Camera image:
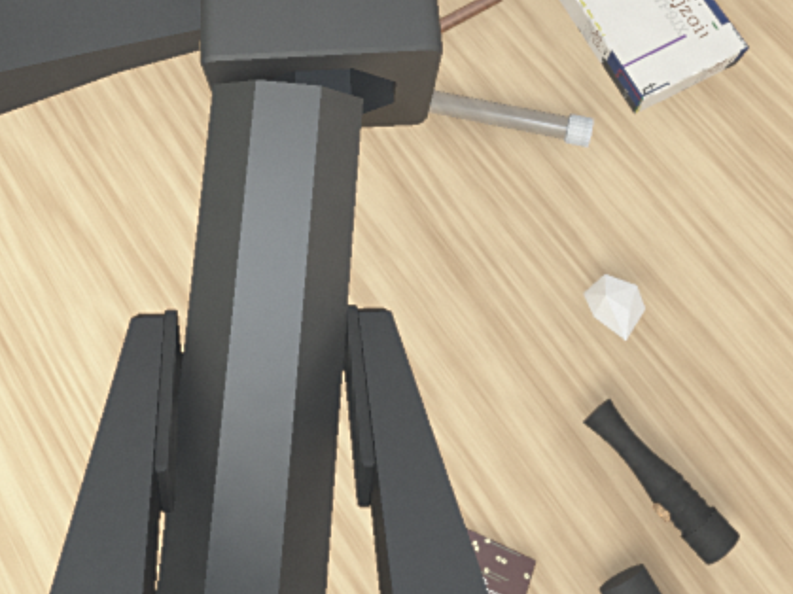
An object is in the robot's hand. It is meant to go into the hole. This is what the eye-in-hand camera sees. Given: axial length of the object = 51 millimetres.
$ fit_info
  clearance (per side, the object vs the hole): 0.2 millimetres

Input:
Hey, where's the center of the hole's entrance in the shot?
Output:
(323, 96)

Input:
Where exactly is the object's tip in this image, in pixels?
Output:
(287, 97)

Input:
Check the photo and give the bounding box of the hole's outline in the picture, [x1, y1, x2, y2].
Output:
[250, 68, 396, 120]

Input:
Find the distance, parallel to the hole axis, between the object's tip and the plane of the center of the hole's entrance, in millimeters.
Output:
1.7 mm

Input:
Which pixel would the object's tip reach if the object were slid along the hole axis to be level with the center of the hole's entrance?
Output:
(286, 81)

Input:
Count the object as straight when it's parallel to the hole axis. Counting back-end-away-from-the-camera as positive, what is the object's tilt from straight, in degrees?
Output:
9 degrees

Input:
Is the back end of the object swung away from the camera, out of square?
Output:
Yes

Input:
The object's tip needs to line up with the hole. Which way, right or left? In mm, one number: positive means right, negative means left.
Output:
3.7

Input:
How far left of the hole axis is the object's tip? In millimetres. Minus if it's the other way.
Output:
3.7

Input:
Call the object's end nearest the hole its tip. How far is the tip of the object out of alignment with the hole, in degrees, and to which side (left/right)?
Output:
7 degrees, right

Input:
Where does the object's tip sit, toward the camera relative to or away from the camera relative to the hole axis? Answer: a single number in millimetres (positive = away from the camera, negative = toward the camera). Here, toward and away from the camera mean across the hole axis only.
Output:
-4.8

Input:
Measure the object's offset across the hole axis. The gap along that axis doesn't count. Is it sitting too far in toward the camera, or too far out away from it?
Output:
Too far in toward the camera

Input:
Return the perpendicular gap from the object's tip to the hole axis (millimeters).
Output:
6.0 mm
